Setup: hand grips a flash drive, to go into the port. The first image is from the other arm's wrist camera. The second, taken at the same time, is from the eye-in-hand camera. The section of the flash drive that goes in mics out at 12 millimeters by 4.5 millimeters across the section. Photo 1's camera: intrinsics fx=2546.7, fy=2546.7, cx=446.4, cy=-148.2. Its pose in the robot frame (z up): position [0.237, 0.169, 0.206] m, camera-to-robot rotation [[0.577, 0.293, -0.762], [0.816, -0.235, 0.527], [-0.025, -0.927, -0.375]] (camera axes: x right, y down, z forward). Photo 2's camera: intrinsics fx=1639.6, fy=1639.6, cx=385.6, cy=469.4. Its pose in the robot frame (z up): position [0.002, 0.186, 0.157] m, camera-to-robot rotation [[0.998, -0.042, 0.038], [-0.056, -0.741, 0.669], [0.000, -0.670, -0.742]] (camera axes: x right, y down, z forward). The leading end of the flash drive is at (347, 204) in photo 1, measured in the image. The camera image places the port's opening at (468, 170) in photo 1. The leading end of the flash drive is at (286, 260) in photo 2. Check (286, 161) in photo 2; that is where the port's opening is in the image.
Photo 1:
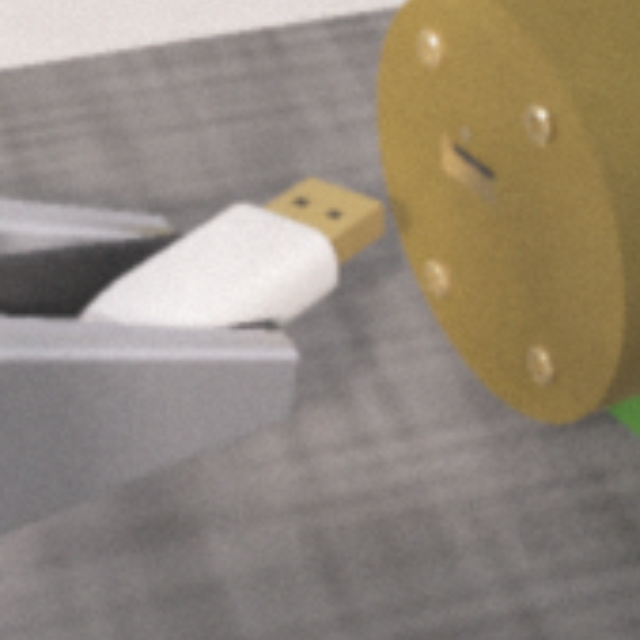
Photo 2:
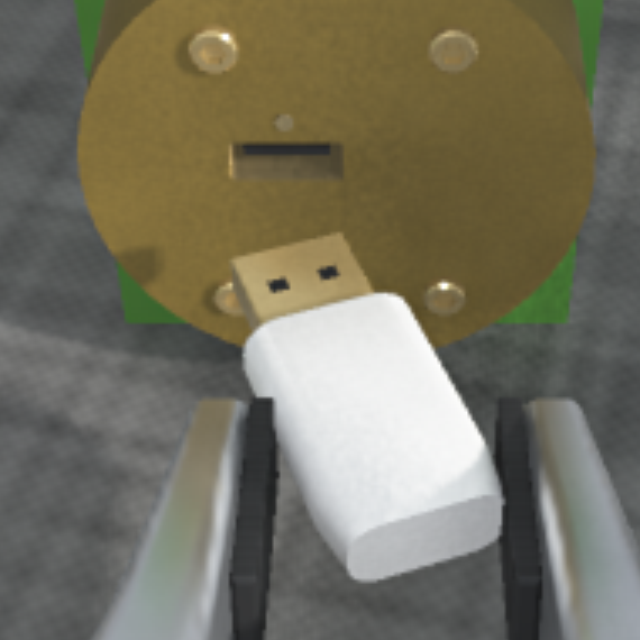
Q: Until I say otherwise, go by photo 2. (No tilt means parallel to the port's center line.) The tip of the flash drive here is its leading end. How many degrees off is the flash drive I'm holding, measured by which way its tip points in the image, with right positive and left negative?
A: -21°
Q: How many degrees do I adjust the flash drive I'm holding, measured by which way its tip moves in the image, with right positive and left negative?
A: 21°
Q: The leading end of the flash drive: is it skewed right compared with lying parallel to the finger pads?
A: no
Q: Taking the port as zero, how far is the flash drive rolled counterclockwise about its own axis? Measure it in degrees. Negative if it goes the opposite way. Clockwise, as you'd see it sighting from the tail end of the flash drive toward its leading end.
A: 0
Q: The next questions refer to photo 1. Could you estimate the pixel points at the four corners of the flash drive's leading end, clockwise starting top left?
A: (310, 175), (384, 202), (386, 234), (312, 206)
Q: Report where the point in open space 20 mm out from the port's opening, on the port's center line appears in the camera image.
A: (333, 214)
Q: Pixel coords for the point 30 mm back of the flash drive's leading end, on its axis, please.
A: (185, 313)
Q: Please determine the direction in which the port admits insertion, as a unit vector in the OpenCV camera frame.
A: [0.85, -0.22, 0.48]
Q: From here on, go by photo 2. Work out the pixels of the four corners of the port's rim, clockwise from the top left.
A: (227, 142), (343, 142), (344, 180), (231, 180)
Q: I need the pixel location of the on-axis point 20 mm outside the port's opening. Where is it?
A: (278, 280)
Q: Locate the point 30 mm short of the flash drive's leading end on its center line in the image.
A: (389, 463)
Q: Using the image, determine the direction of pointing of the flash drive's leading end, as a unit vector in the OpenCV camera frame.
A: [-0.35, -0.70, 0.62]
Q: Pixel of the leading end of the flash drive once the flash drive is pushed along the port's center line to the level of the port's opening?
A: (293, 152)
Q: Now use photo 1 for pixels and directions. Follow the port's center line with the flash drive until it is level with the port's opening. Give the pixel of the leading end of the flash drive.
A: (471, 163)
